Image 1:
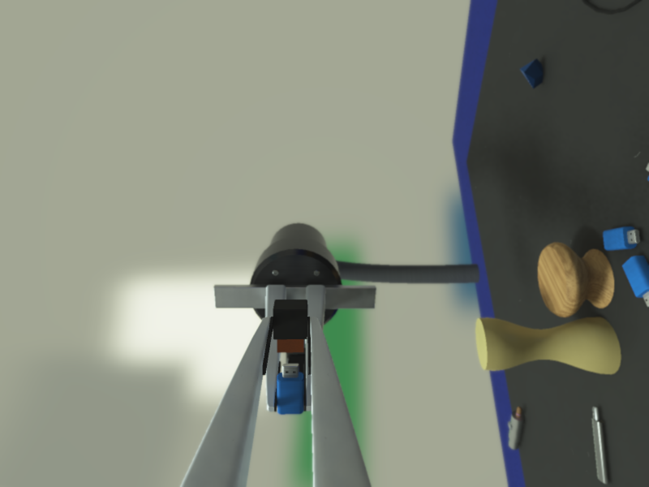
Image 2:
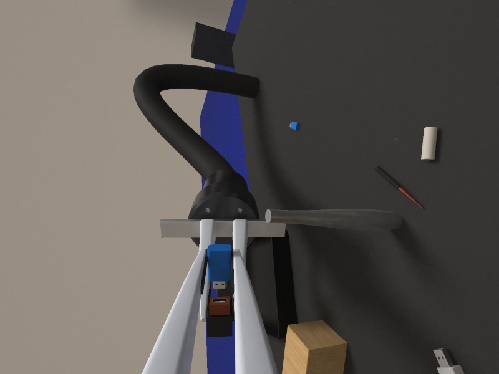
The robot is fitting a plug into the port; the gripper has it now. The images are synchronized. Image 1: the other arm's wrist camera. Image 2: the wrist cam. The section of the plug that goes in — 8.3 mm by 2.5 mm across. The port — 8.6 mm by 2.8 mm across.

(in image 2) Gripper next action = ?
It's lined up and straight, so slide it straight in.
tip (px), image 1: (290, 364)
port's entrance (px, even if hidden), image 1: (290, 348)
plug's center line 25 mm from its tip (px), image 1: (290, 404)
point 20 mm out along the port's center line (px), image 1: (290, 381)
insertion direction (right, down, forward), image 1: [0.03, -0.95, -0.31]
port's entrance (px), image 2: (219, 300)
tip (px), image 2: (219, 287)
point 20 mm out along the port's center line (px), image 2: (219, 273)
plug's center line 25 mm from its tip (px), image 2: (219, 251)
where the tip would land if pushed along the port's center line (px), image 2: (219, 300)
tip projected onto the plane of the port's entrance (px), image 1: (290, 348)
